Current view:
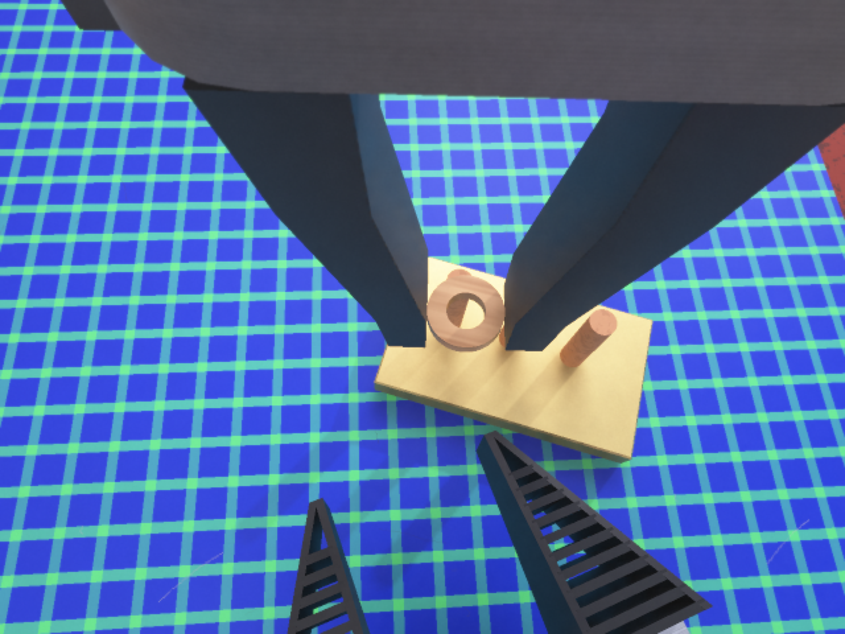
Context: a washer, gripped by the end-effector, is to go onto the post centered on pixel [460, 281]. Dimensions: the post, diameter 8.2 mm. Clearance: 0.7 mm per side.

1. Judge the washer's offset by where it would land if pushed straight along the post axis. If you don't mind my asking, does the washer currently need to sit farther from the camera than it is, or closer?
farther
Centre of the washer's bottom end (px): (464, 316)
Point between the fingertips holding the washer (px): (465, 315)
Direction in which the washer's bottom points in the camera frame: [0.00, 0.37, 0.93]
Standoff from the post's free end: 21.1 mm
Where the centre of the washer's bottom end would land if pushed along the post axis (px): (456, 343)
